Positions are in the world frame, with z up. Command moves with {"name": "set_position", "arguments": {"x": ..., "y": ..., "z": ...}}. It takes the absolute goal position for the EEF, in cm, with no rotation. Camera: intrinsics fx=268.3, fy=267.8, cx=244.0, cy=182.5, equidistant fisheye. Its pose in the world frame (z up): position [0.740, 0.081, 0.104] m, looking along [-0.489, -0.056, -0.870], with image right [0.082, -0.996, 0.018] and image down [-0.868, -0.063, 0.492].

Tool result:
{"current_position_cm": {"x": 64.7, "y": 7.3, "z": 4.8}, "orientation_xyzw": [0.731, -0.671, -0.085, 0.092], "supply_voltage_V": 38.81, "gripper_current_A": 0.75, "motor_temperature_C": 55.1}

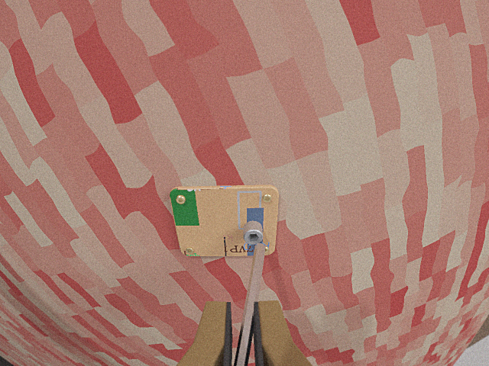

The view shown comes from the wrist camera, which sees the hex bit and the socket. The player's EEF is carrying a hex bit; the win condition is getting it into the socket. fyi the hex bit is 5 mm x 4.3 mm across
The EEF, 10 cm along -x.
{"name": "set_position", "arguments": {"x": 54.7, "y": 7.3, "z": 4.8}}
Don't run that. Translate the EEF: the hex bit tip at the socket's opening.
{"name": "set_position", "arguments": {"x": 65.0, "y": 7.7, "z": 4.6}}
